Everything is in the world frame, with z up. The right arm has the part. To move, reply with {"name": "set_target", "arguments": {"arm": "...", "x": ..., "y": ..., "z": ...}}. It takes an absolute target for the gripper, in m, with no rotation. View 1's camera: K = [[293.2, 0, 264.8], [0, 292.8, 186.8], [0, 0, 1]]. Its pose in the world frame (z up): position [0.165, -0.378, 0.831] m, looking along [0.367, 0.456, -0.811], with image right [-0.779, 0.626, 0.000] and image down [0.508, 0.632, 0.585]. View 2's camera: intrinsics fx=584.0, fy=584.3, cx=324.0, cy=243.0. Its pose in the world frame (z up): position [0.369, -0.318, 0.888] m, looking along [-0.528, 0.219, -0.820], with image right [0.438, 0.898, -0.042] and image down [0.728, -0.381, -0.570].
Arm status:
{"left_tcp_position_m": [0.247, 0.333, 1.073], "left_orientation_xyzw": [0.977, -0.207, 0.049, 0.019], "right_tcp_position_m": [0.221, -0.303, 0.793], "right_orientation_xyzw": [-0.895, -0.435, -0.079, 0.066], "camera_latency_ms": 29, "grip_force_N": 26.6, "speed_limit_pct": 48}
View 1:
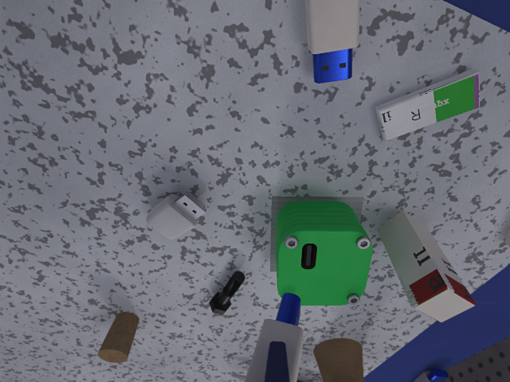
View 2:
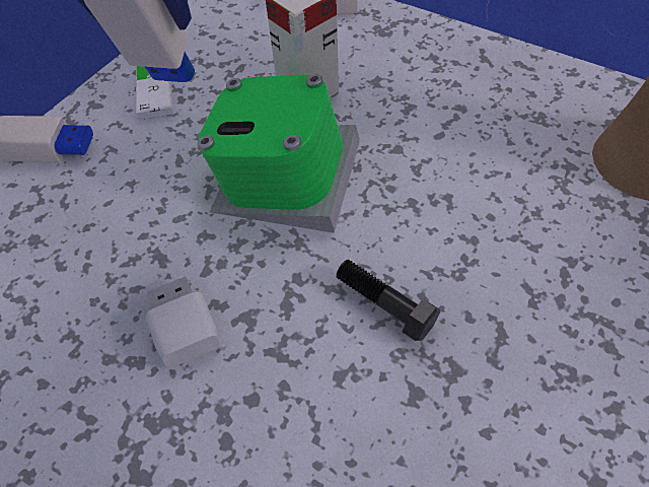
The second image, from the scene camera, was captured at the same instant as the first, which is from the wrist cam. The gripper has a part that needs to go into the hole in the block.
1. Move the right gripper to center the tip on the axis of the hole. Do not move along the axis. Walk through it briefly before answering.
Now at [0.221, -0.303, 0.793]
Move by [-0.005, 0.010, 0.001]
x: 0.221 - 0.005 = 0.216
y: -0.303 + 0.010 = -0.293
z: 0.793 + 0.001 = 0.794
Final answer: {"name": "set_target", "arguments": {"arm": "right", "x": 0.216, "y": -0.293, "z": 0.794}}

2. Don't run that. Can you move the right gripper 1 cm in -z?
{"name": "set_target", "arguments": {"arm": "right", "x": 0.221, "y": -0.303, "z": 0.783}}
